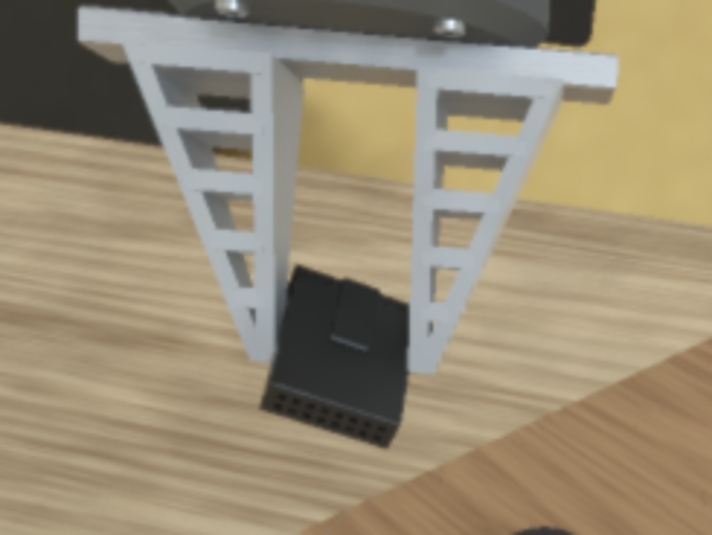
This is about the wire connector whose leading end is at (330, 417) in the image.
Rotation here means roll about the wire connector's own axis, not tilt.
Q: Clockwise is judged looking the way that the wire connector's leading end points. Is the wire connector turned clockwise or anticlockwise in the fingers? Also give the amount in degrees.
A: Anticlockwise, 20°

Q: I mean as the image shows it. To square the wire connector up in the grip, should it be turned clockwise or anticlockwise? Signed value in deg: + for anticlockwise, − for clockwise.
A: 20
